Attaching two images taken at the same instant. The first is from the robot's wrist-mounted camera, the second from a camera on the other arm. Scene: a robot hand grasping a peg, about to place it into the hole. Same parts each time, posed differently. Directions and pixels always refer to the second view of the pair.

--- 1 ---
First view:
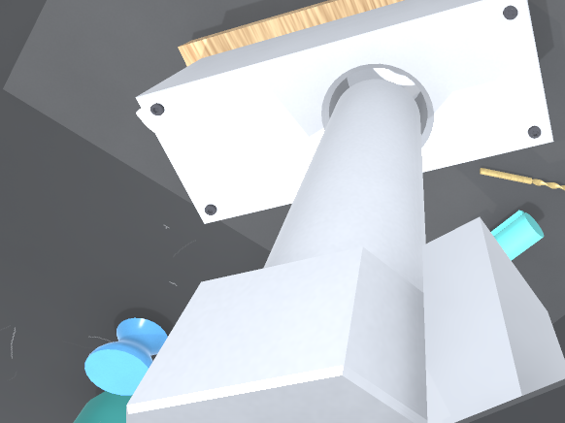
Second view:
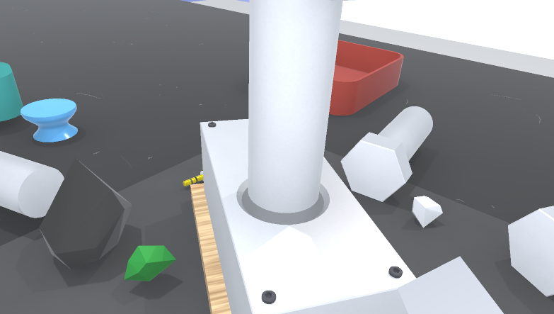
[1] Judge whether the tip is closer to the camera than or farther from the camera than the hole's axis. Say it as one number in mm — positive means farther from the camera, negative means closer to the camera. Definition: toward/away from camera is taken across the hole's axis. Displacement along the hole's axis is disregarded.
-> 0
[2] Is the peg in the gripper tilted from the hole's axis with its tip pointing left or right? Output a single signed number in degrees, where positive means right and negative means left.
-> 0
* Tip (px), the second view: (283, 191)
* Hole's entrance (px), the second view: (283, 195)

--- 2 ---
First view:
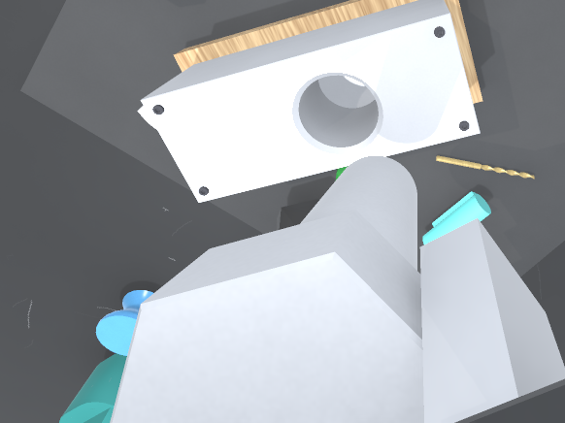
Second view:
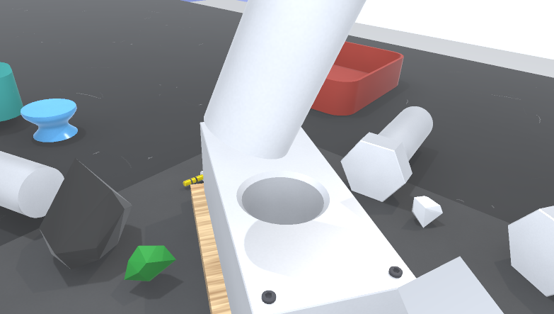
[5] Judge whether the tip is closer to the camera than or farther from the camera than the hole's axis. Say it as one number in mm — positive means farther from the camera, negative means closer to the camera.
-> -17
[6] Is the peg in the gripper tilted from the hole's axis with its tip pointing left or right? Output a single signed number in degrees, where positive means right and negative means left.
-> -22
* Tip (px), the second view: (247, 132)
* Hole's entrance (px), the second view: (283, 195)

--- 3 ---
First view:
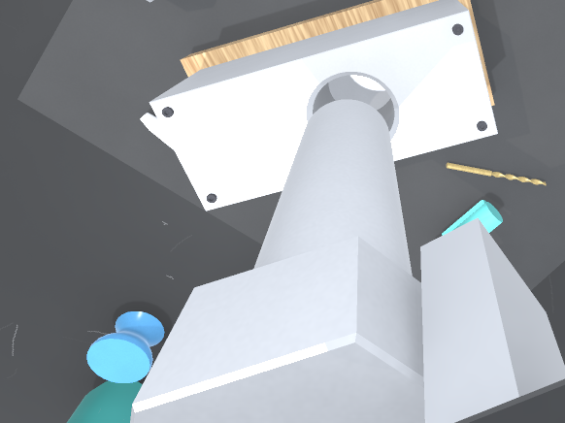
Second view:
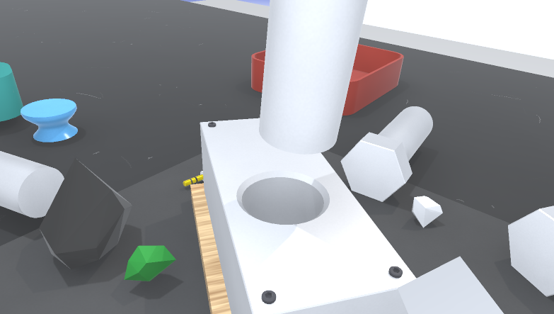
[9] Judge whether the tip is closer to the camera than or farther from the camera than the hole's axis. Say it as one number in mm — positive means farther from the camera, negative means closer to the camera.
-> -1
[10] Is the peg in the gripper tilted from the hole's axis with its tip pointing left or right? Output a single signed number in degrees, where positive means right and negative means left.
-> -3
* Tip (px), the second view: (297, 132)
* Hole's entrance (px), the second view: (283, 195)

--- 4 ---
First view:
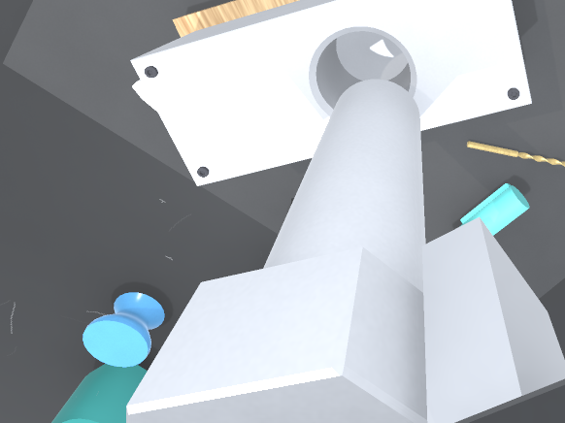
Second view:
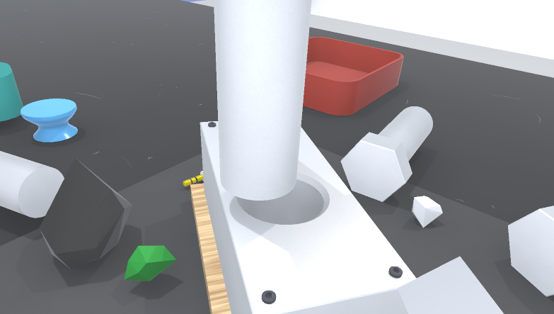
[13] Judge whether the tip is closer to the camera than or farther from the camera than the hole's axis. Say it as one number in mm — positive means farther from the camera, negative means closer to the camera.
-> -5
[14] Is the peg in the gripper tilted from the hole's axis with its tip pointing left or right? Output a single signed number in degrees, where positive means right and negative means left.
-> 0
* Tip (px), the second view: (258, 178)
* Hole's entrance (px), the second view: (283, 195)
